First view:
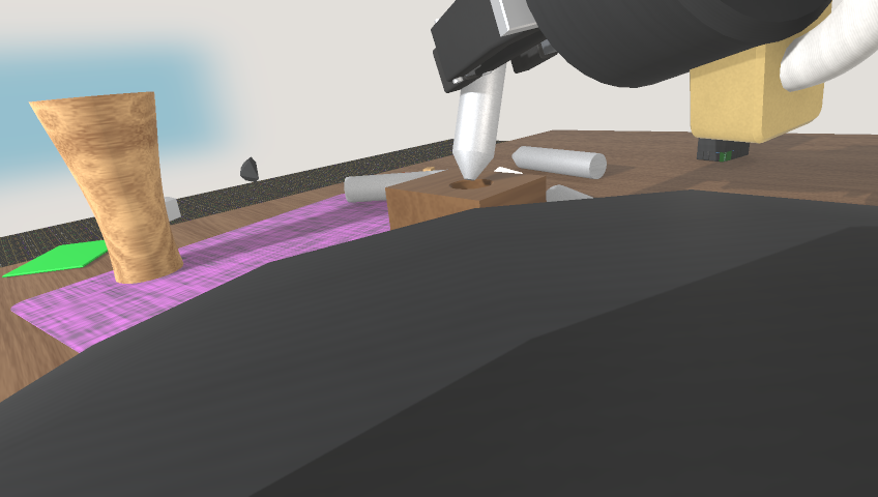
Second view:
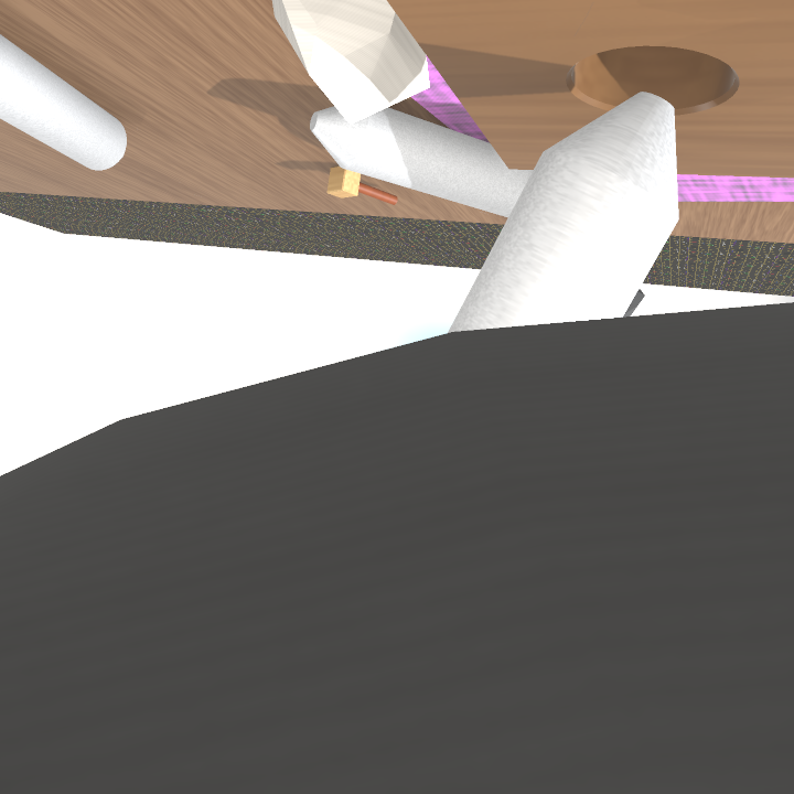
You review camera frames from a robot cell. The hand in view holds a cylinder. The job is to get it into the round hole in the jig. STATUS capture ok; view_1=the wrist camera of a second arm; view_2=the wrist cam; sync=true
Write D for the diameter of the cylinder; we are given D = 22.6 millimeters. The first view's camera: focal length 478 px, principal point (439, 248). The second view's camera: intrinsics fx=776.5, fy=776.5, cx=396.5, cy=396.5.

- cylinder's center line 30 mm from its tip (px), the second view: (555, 284)

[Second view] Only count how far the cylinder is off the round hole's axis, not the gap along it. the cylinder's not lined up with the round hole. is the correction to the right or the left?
to the left
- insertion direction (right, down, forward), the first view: [0.09, 0.94, 0.34]
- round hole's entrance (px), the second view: (649, 84)
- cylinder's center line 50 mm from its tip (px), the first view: (482, 87)

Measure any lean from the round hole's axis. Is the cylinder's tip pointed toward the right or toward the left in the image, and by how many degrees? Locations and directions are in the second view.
Toward the right, 21°

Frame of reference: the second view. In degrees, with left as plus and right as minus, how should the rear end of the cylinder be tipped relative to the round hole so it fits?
-21°
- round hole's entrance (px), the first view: (471, 183)
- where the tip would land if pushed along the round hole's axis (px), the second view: (658, 84)
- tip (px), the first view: (469, 179)
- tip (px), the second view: (656, 101)
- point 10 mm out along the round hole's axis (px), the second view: (639, 151)

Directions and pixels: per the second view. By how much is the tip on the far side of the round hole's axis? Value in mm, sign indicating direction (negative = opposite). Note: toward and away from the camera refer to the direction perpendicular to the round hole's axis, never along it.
0

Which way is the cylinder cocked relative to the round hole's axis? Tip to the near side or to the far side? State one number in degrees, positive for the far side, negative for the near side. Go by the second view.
-6

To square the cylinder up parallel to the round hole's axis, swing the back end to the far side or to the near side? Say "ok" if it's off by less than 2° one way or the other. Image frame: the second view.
near side
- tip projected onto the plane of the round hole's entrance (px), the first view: (469, 184)
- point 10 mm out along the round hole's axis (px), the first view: (469, 165)
